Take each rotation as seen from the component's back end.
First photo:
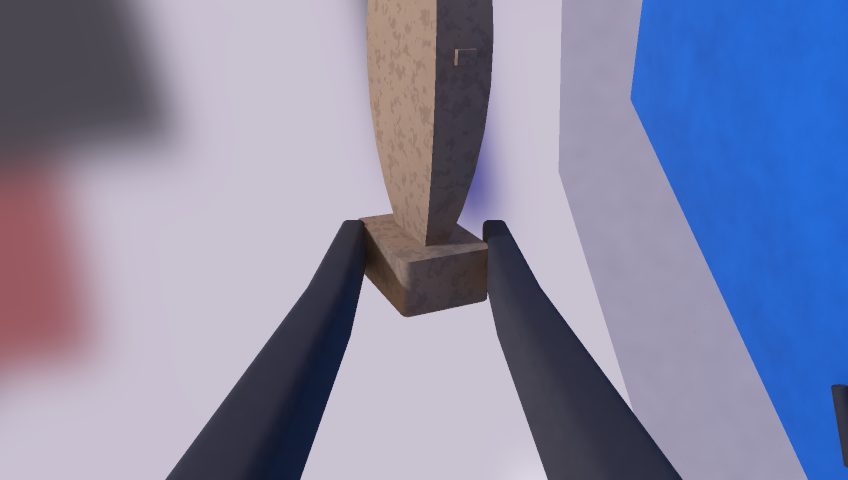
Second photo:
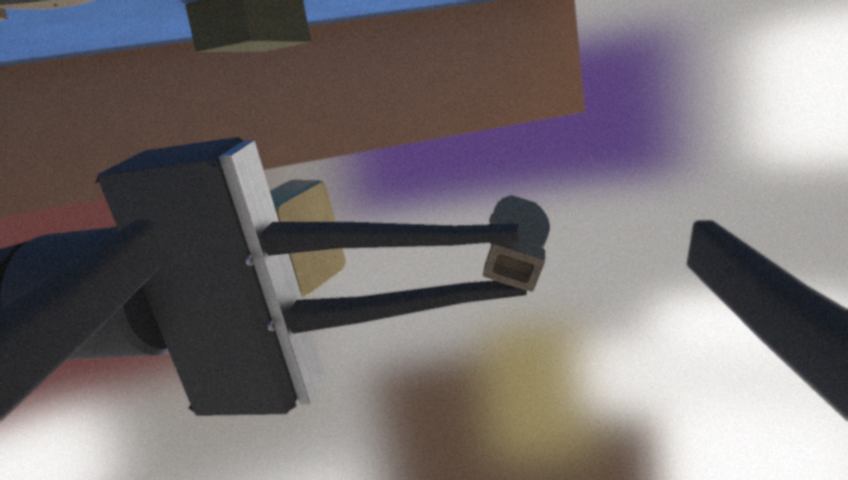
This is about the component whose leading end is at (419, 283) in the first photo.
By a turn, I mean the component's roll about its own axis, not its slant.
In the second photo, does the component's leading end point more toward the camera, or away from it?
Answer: Toward
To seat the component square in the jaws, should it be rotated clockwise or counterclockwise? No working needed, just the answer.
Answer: Clockwise
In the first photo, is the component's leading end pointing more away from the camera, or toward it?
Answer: Away
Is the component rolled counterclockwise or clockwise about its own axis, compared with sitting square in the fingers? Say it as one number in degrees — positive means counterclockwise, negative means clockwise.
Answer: 25
